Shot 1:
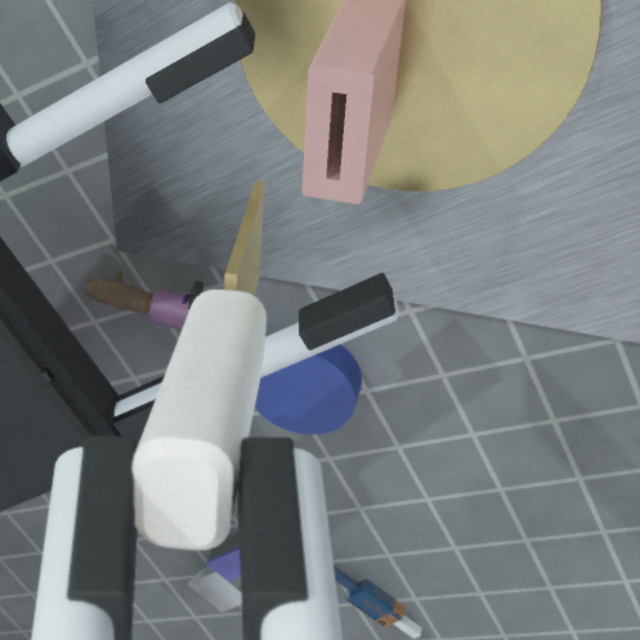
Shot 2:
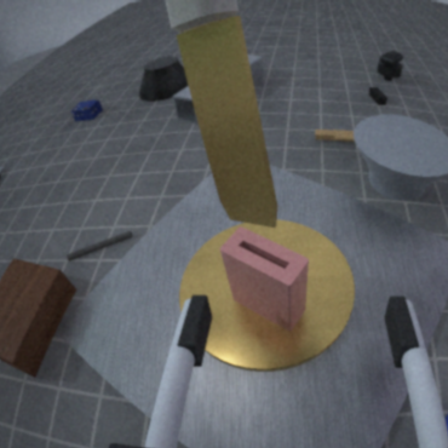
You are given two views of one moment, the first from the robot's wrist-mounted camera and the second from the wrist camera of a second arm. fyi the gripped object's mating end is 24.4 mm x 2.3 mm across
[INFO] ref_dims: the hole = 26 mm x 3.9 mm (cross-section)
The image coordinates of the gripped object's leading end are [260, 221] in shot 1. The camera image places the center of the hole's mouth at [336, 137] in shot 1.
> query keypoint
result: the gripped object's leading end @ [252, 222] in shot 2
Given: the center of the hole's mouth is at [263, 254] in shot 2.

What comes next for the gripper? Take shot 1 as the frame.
Swing the gripped object's rear end 3.6° left and 18.9° to the far side, pivoting on its leading end. Move the gripped object 9.0 mm right and 9.2 mm to the near side. Then push it straight in.

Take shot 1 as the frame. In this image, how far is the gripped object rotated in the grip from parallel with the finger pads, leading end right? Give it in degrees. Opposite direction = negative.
8.4

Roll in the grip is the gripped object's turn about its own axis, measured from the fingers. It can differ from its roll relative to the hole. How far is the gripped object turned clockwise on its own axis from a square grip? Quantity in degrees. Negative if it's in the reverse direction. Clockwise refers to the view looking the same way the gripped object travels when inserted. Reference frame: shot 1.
1.0
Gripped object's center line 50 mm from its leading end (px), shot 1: [238, 295]
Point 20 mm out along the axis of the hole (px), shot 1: [318, 177]
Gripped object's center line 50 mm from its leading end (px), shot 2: [218, 84]
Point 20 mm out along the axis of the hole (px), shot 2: [260, 224]
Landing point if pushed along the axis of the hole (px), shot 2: [259, 277]
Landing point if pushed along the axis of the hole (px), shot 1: [293, 151]

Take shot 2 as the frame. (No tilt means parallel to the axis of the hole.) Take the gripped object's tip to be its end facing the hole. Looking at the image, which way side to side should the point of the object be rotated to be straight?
Left

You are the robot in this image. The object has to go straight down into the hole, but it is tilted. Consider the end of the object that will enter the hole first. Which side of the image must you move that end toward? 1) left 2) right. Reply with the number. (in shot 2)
1

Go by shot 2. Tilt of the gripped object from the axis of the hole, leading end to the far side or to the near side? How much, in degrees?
Near side, 18.1°

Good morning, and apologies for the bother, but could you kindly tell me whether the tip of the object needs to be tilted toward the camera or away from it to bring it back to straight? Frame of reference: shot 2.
Away
